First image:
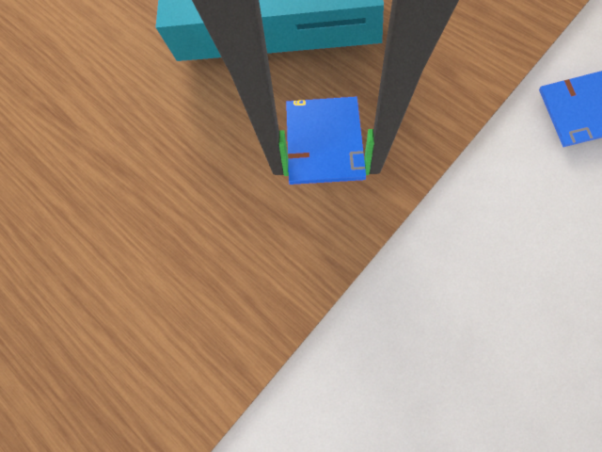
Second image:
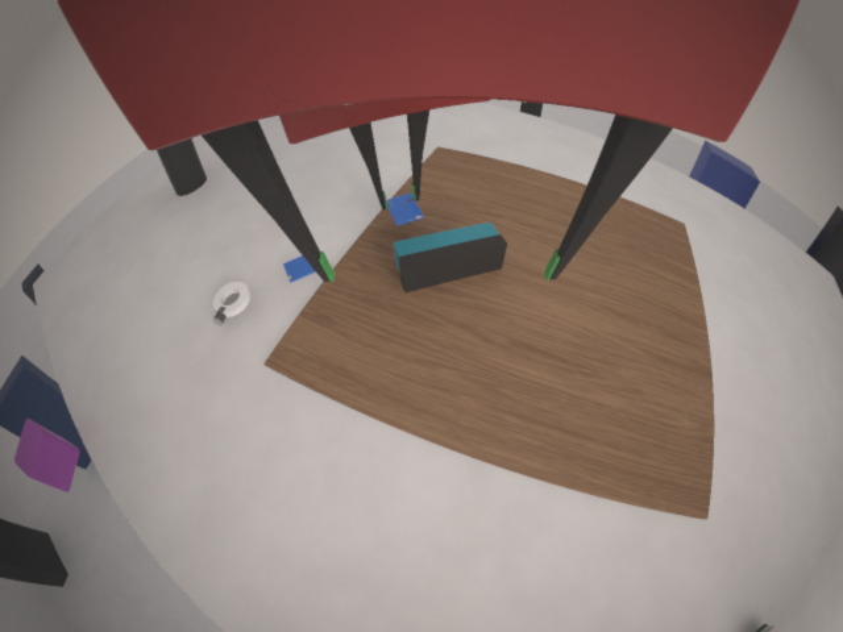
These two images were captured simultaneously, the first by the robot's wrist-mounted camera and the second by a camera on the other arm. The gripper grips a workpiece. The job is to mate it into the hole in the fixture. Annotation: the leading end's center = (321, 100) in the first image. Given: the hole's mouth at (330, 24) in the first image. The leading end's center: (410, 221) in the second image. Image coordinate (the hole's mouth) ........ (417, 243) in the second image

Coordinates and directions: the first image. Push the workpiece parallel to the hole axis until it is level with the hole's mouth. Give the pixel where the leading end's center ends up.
(320, 27)
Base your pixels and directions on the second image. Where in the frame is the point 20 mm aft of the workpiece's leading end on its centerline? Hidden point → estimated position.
(402, 205)
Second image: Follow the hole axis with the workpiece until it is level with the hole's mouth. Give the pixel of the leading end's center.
(421, 243)
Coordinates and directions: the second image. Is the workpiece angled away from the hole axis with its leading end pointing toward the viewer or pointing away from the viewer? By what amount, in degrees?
9.9 deg away
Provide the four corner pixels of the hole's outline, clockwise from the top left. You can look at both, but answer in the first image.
(295, 25), (365, 18), (365, 23), (296, 30)
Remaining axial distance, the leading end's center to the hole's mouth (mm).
30 mm
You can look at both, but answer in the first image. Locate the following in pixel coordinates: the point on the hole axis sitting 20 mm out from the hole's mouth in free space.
(331, 73)
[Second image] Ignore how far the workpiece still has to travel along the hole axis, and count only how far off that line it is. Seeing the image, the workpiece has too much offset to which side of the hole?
The right
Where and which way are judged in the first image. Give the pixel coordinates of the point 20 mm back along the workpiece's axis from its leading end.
(325, 149)
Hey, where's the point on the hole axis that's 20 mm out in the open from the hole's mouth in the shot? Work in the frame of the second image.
(409, 228)
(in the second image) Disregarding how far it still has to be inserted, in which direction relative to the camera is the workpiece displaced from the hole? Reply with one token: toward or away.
away
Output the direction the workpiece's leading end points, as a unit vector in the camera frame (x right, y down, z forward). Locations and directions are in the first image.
[-0.04, -0.90, 0.44]
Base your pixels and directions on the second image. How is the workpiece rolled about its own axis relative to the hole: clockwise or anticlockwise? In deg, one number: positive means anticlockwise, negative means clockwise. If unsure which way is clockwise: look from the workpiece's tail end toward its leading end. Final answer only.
-4.9
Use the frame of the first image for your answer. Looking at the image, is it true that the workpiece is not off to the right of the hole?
Yes
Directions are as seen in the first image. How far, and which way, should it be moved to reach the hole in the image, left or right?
4 mm right
